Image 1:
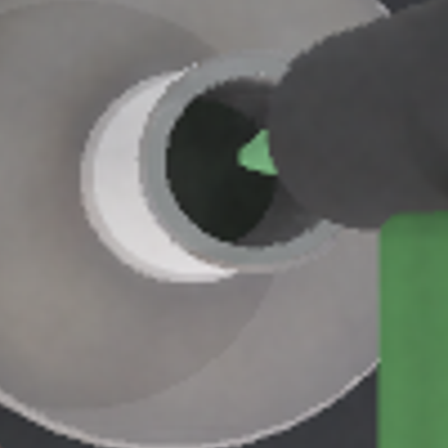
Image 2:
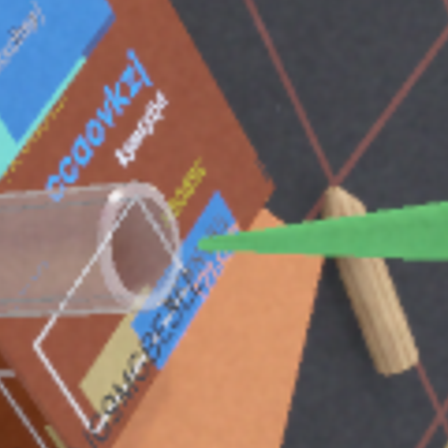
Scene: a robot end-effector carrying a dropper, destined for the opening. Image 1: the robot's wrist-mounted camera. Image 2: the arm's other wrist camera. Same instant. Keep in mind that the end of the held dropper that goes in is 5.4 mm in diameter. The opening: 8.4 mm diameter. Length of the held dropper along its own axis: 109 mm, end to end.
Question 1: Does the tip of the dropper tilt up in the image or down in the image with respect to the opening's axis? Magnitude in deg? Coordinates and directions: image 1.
Down, 0.5°
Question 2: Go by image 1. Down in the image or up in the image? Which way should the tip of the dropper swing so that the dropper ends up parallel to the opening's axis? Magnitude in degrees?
Up, 0.5°
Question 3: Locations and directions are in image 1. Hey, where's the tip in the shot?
(250, 156)
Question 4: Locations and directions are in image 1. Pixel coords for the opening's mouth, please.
(255, 161)
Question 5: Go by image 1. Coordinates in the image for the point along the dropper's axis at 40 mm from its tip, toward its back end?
(407, 120)
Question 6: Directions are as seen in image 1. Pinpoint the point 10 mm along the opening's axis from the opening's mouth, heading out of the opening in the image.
(277, 156)
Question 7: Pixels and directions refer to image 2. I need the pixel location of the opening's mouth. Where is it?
(143, 246)
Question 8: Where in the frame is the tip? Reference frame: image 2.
(202, 244)
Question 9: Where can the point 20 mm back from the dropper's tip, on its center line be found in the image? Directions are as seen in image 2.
(400, 233)
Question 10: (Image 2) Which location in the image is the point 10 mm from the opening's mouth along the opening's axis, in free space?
(238, 240)
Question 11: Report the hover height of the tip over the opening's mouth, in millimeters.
5.7 mm
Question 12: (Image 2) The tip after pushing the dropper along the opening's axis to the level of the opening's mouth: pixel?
(149, 247)
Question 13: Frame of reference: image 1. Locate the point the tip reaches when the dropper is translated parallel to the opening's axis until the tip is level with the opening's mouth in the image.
(238, 159)
